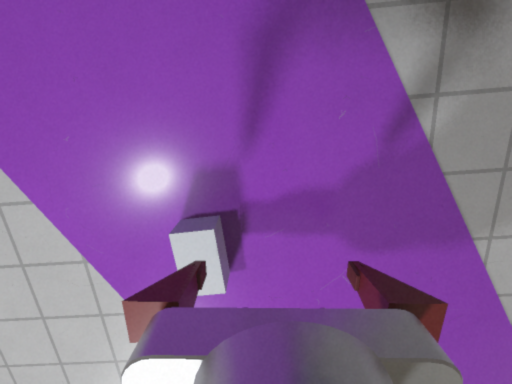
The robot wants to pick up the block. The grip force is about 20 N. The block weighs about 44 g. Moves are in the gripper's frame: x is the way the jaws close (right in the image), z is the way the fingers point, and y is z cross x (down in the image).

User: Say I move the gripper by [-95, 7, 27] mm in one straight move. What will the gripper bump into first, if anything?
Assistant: The block

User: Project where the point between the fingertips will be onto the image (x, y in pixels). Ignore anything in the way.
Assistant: [152, 255]

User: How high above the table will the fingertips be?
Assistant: 19 mm

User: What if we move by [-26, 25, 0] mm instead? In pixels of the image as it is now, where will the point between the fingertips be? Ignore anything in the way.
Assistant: [238, 299]

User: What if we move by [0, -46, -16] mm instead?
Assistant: [279, 211]
